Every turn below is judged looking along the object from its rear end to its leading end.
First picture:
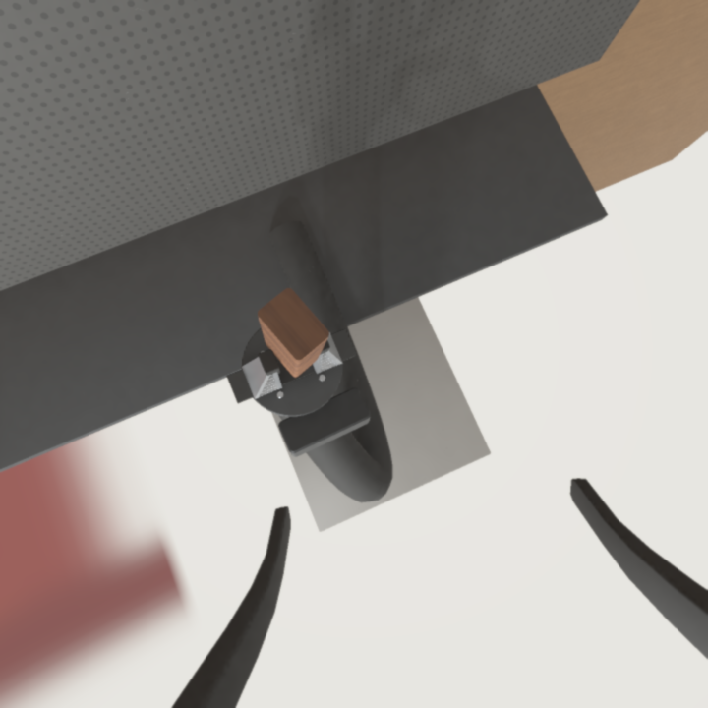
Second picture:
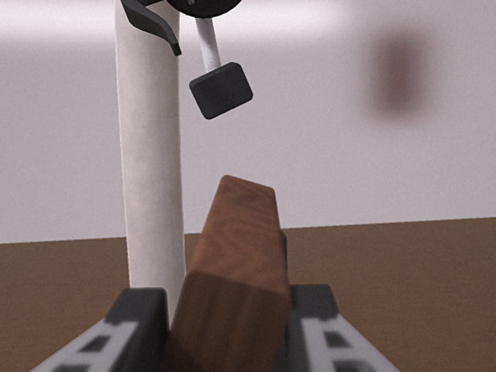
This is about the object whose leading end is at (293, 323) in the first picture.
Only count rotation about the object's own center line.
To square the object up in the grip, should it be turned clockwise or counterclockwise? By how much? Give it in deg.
counterclockwise, 18 deg

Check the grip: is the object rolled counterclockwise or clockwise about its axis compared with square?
clockwise
